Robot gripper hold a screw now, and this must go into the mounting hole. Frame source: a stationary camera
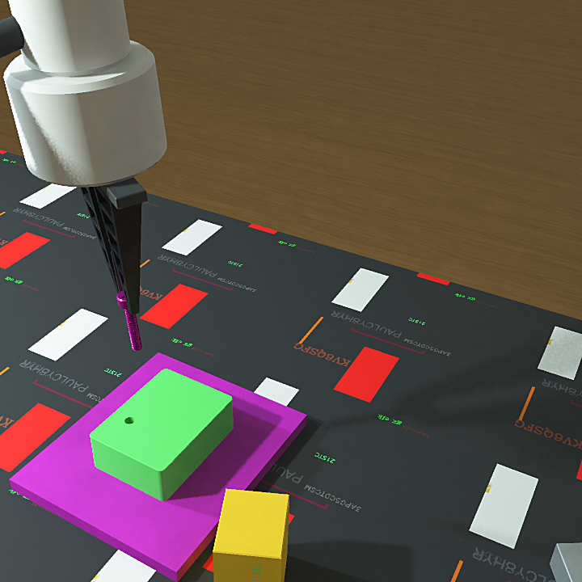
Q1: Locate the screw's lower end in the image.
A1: (137,347)

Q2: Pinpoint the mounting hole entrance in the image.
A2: (129,420)

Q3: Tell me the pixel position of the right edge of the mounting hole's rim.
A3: (134,419)

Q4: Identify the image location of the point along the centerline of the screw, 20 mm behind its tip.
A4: (132,321)

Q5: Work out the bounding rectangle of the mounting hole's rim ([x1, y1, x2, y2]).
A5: [124, 417, 134, 424]

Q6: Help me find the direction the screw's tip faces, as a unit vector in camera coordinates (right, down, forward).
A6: [0.04, 0.81, 0.59]

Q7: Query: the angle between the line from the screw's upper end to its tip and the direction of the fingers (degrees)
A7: 0.0°

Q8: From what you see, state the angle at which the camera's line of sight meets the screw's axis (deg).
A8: 51.4°

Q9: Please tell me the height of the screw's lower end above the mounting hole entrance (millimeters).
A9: 56 mm

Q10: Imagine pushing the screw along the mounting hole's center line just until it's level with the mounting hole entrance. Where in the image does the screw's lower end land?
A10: (144,417)

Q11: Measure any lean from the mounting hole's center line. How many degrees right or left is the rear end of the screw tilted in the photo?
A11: 4.3° left.

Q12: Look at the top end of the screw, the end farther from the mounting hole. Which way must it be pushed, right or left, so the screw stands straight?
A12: Right

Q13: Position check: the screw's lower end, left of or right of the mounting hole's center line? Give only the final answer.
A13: right

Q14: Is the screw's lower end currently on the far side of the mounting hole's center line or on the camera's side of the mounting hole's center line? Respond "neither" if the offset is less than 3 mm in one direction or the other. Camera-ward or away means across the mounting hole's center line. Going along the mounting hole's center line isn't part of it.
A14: neither

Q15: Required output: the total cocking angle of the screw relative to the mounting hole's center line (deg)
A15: 4.4°
